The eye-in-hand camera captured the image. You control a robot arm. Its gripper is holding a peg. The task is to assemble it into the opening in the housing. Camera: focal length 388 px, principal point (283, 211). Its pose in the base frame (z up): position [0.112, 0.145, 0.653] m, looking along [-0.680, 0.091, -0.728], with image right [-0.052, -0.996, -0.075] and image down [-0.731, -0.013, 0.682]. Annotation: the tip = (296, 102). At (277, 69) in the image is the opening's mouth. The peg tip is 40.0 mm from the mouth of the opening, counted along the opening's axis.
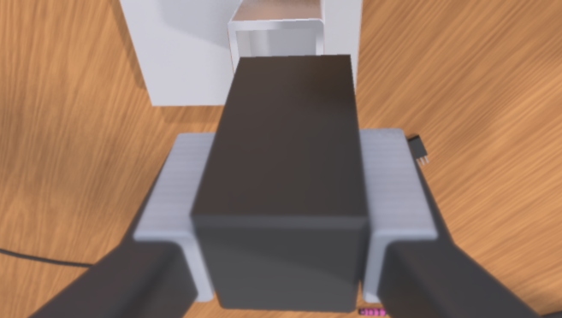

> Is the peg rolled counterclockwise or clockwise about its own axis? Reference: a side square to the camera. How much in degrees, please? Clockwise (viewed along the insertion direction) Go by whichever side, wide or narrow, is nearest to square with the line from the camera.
Counterclockwise, 6 deg
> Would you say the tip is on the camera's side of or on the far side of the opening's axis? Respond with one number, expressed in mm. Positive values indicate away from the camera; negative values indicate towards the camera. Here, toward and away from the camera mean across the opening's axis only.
-9.5
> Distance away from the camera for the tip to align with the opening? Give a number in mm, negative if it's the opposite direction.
+9.5
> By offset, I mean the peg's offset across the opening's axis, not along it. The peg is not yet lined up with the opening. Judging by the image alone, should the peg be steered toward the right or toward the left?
Toward the left
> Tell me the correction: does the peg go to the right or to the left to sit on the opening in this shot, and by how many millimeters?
To the left, 7.1 millimeters
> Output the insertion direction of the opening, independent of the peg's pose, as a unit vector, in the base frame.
[0.00, 0.00, -1.00]
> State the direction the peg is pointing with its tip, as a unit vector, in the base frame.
[0.06, 0.00, -1.00]
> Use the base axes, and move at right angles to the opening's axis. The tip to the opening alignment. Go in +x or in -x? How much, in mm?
-x, 8.0 mm
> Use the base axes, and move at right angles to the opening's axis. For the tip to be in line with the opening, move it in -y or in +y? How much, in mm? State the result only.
+y, 8.8 mm
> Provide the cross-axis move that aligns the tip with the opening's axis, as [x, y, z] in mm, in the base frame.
[-8.0, 8.8, 0.0]
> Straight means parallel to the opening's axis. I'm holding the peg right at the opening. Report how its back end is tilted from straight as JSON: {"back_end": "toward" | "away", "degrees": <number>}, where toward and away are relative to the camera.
{"back_end": "away", "degrees": 3}
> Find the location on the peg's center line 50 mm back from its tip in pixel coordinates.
(283, 255)
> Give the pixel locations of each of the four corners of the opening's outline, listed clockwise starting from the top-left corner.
(235, 30), (316, 28), (315, 103), (245, 104)
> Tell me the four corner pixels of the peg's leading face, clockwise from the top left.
(246, 59), (344, 57), (339, 139), (256, 139)
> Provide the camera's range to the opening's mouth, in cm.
14.5 cm
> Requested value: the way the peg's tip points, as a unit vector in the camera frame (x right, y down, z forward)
[0.07, -0.72, 0.69]
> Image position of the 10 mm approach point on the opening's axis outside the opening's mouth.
(275, 81)
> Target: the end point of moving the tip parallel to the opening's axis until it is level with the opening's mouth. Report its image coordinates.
(302, 45)
